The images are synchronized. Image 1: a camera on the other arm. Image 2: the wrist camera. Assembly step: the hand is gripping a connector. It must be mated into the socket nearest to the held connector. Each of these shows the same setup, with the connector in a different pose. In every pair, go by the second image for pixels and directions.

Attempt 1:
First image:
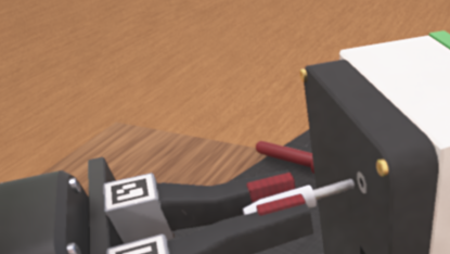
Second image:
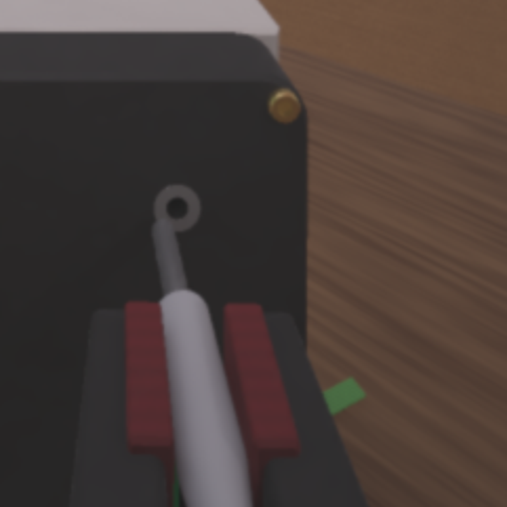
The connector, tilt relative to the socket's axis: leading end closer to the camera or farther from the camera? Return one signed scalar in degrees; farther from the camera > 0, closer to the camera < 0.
0
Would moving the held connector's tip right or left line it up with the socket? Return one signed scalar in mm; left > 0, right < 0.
-3.3
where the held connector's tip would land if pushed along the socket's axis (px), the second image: [160, 217]

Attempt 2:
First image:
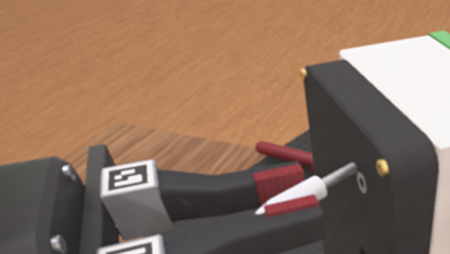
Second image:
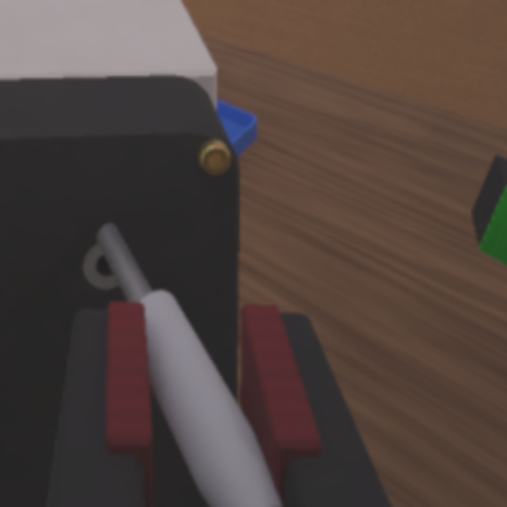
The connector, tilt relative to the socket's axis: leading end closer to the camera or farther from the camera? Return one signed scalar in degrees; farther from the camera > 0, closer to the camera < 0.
-2
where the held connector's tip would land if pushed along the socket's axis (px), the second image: [105, 222]

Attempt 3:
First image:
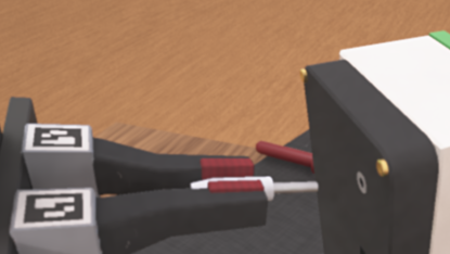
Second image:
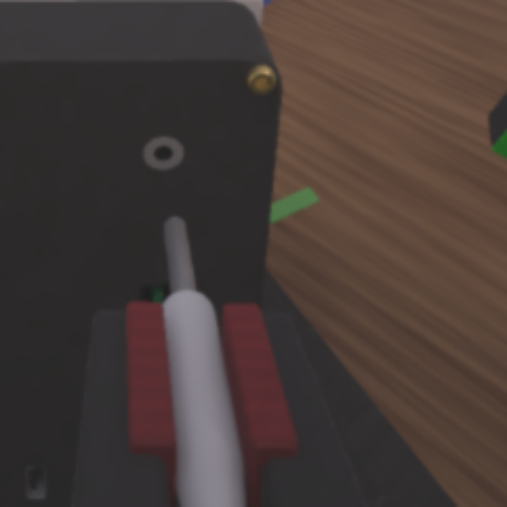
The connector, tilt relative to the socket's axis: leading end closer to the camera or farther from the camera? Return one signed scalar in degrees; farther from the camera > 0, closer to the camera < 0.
+15
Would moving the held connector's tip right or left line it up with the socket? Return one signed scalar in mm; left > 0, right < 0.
+0.5
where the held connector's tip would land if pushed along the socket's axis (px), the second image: [164, 139]

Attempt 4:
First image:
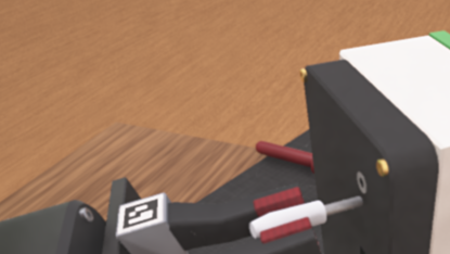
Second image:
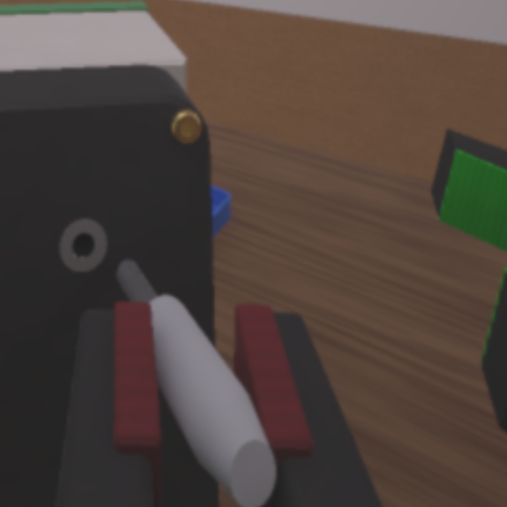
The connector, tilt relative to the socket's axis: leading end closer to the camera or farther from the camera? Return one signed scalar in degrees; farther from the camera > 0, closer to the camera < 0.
+7
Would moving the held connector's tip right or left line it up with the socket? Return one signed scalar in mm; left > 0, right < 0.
+6.8
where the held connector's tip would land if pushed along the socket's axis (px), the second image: [123, 257]

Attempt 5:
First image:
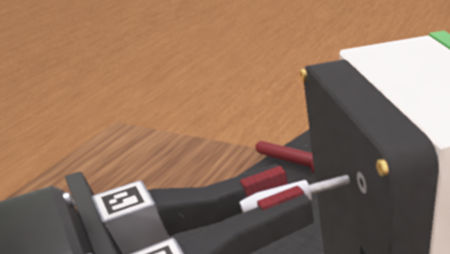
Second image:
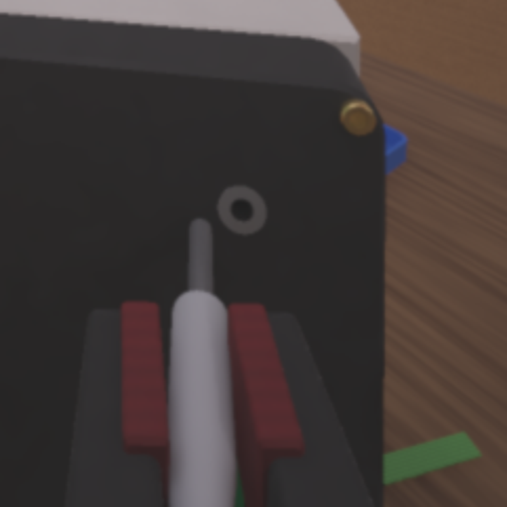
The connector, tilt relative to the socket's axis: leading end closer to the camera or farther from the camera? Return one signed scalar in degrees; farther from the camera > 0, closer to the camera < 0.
0
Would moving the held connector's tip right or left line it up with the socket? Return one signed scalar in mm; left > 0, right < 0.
-7.7
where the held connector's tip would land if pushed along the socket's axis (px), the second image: [200, 218]
